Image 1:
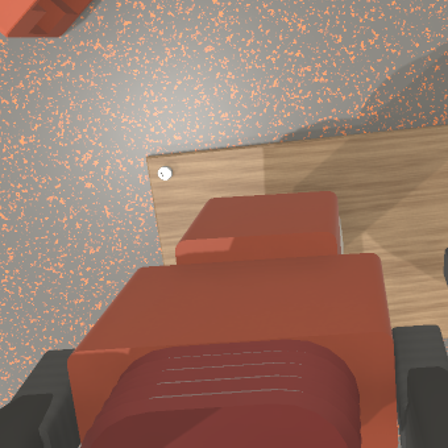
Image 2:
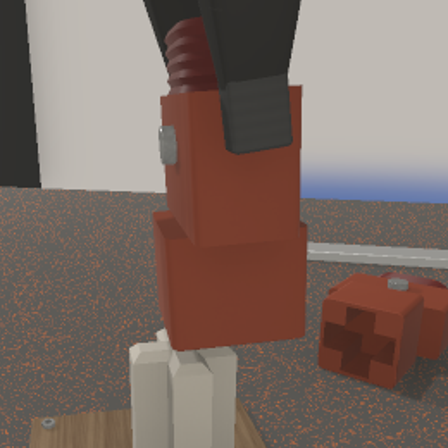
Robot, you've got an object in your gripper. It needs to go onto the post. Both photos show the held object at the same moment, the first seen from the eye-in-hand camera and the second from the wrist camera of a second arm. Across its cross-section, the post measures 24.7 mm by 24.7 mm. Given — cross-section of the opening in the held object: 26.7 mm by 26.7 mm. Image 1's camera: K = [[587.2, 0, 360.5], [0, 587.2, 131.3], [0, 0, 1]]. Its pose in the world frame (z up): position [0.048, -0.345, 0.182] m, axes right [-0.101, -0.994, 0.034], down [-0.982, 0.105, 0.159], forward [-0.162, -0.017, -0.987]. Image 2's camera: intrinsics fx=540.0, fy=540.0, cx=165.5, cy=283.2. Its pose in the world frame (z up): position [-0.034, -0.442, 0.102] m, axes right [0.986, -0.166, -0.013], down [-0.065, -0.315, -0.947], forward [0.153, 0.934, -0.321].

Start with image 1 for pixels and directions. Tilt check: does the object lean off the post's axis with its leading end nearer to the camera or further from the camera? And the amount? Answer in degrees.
3 degrees nearer
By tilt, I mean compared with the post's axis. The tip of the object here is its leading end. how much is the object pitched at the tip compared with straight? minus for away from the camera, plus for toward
+3°
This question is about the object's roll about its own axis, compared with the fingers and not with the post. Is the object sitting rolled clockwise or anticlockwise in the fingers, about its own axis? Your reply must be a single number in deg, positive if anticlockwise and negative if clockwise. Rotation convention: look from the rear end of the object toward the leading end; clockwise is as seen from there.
0
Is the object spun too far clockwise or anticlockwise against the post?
clockwise
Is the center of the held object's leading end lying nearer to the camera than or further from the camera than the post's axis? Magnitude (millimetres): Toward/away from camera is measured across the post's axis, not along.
9.9 mm nearer
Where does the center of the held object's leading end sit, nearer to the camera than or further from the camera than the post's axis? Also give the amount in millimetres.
9.9 mm nearer
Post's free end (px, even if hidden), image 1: (291, 291)
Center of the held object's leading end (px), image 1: (276, 255)
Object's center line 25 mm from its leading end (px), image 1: (262, 310)
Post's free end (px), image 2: (182, 344)
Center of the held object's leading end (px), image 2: (225, 319)
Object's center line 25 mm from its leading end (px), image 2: (222, 218)
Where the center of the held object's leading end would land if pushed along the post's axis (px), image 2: (225, 337)
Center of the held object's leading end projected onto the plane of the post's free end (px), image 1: (278, 248)
